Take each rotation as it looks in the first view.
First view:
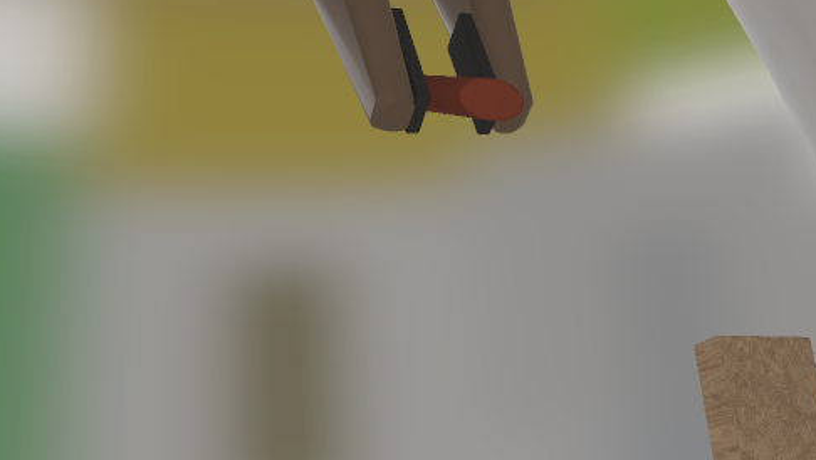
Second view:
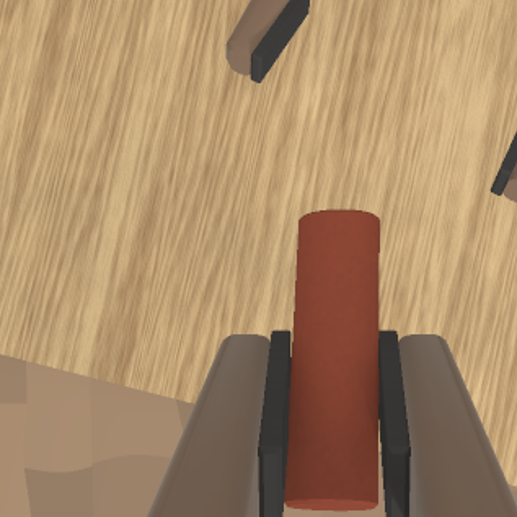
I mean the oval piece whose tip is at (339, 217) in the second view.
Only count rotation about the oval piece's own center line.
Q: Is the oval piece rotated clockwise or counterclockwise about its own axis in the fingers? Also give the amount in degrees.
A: 9 degrees clockwise
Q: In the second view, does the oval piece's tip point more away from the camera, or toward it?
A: away
